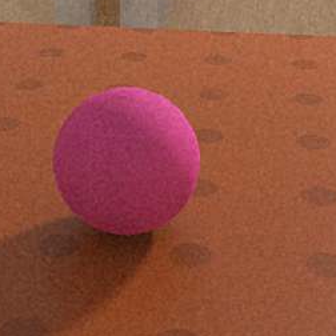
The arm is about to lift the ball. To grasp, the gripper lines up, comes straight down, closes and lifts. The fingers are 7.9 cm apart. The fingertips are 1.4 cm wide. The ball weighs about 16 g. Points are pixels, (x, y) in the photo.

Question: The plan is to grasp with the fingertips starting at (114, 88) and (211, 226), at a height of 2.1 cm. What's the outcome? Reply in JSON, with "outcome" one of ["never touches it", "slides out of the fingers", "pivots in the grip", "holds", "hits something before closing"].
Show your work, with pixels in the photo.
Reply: Way in: clear.
The fingers overlap it by 1.6 cm from their tips.
Width at the pads: 3.5 cm
Once gripped, the pads press on it about 10° from head-on.
Weight: about 16 g
Center of mass: (126, 161), 0.8 cm horizontally from the middle of where it's gripped
The pads can hold that.
Answer: {"outcome": "holds"}
